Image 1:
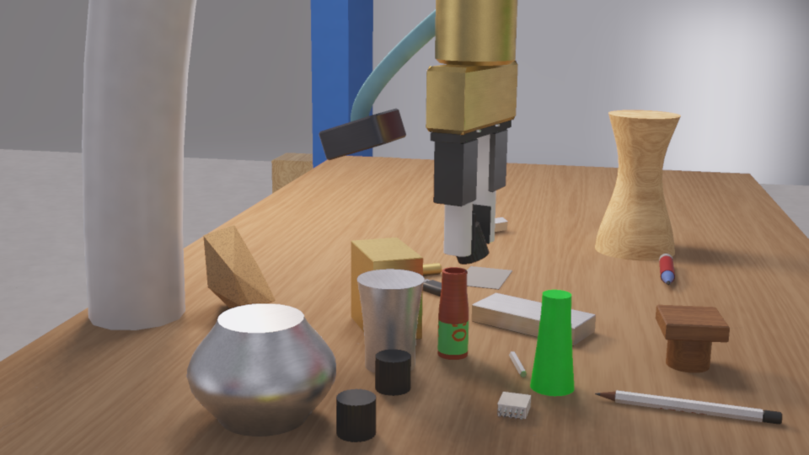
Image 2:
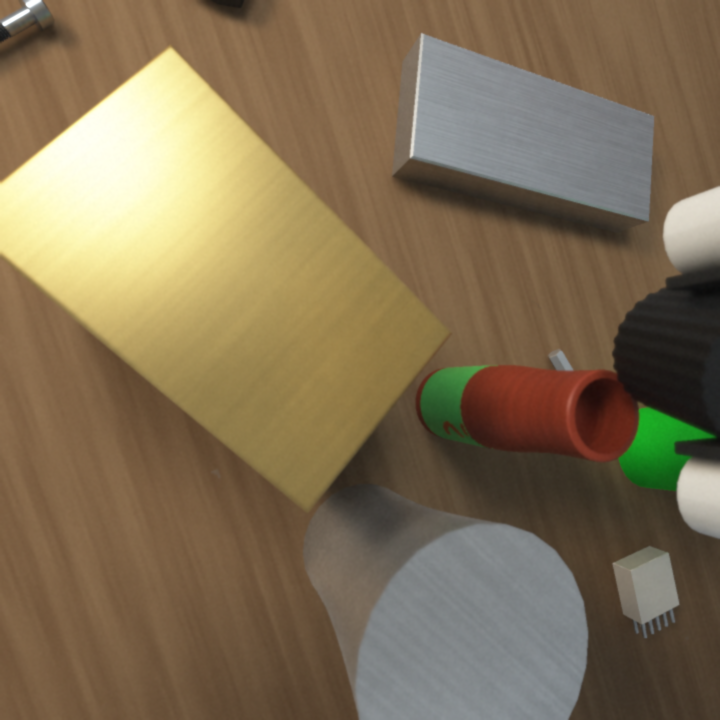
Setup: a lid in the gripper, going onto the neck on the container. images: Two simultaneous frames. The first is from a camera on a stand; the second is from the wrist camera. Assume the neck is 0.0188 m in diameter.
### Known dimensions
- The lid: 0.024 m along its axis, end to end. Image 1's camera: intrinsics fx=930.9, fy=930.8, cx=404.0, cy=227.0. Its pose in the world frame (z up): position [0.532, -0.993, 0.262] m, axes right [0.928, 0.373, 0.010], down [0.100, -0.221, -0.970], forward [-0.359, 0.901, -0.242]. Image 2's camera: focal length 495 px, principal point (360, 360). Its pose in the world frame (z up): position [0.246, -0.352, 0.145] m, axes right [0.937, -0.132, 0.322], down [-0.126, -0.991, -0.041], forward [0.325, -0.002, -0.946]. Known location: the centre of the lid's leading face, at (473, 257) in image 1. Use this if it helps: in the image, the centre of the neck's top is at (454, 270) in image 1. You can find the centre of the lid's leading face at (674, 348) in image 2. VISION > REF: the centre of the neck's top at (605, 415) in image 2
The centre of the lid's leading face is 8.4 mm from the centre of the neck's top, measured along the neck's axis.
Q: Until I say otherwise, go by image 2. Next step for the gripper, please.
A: Tilt the lid's rear end 12.6° up in the image and 16.3° away from the camera, pivoting on its leading end. Move the lid 13 mm down in the image and 9 mm toward the camera. Then push it straight on.
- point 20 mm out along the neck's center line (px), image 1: (455, 244)
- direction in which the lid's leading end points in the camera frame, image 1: [0.34, 0.90, 0.28]
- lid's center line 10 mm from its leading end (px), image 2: (712, 357)
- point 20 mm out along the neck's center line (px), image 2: (701, 423)
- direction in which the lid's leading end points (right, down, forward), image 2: [-0.04, -0.17, 0.98]
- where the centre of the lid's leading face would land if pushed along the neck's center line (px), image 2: (637, 351)
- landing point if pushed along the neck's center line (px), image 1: (473, 267)
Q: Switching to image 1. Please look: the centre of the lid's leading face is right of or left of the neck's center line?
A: right
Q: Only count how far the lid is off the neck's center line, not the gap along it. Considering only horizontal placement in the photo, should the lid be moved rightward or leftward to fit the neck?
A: It should be moved leftward.
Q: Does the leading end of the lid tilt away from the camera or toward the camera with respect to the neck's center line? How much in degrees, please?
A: 4.5° away
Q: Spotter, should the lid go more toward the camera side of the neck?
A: Yes
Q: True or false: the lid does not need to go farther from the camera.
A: True
